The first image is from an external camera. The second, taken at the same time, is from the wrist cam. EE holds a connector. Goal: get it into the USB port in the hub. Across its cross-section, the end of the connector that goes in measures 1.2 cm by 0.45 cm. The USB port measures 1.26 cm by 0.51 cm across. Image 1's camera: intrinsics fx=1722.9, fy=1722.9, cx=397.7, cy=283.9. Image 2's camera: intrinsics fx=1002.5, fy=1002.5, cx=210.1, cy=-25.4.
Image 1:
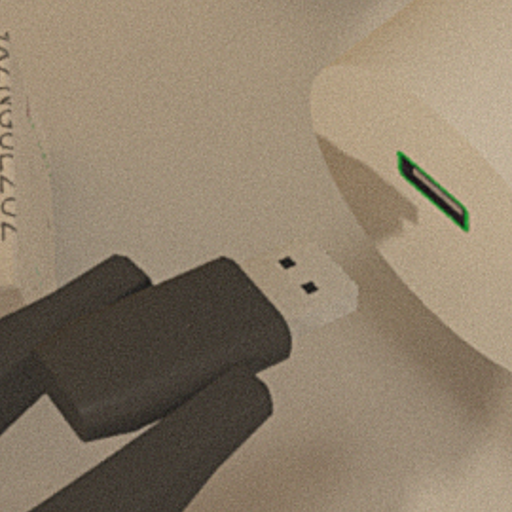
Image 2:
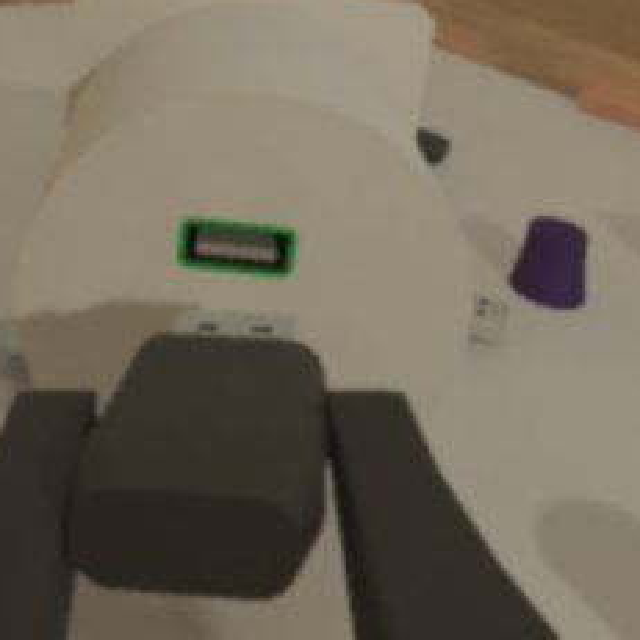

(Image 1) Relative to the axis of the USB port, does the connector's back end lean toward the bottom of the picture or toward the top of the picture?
up

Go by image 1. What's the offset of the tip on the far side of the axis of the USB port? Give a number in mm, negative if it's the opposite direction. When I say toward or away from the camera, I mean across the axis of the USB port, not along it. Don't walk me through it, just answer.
0.1

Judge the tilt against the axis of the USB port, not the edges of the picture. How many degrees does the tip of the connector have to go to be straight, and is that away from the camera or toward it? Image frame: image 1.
9°, toward the camera

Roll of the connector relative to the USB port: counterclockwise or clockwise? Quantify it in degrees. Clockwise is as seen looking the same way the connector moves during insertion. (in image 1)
7° counterclockwise

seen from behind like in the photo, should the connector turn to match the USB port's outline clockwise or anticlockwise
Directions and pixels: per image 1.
clockwise
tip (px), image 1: [333, 270]
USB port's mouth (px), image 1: [432, 191]
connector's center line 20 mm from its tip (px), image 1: [204, 329]
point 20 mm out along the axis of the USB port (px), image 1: [324, 280]
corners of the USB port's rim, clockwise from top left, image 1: [400, 153], [464, 209], [464, 228], [401, 173]
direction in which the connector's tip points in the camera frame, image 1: [0.80, -0.38, 0.46]
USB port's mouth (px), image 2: [237, 247]
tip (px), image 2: [239, 333]
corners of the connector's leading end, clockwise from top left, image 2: [181, 308], [298, 314], [298, 359], [181, 352]
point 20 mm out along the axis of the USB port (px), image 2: [242, 343]
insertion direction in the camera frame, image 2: [0.00, -0.22, 0.98]
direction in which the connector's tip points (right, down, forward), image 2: [0.11, 0.04, 0.99]
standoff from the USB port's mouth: 18.2 mm
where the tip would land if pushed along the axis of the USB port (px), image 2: [235, 247]
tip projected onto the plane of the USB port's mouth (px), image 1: [431, 190]

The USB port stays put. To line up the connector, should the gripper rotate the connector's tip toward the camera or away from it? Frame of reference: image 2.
Rotate the tip 15° toward the camera.

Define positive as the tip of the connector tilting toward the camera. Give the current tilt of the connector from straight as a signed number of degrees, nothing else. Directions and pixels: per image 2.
-15
